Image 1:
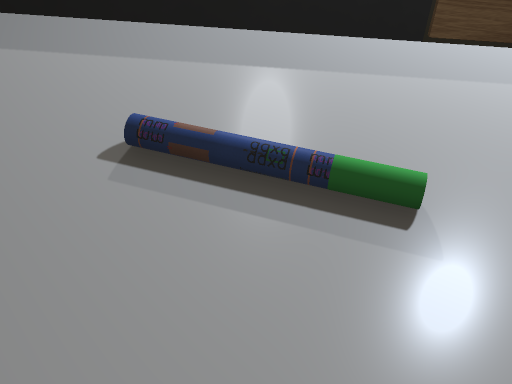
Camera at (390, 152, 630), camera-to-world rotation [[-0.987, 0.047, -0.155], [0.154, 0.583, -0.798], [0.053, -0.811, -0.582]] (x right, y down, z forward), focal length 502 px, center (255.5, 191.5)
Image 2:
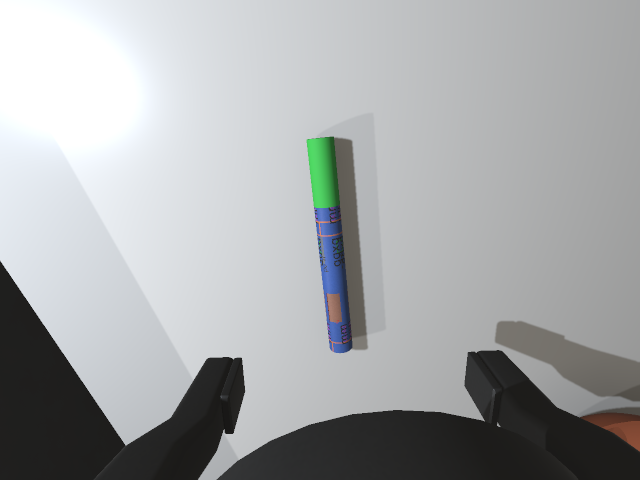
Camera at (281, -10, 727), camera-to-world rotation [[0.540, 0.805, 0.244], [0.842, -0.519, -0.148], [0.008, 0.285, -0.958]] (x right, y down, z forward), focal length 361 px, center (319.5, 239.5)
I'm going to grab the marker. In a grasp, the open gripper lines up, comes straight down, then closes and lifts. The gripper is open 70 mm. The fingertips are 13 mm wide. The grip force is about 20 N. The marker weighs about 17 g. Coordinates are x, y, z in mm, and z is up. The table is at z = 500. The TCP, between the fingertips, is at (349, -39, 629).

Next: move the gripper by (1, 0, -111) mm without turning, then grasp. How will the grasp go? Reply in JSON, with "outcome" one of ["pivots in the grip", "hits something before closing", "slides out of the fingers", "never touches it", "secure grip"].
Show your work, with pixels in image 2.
Open fingertips: (279, 259) and (394, 256)
Their height above the table: 19 mm
Way in: clear.
Between the pads: nothing. They close 3 mm short of it.
Answer: {"outcome": "never touches it"}
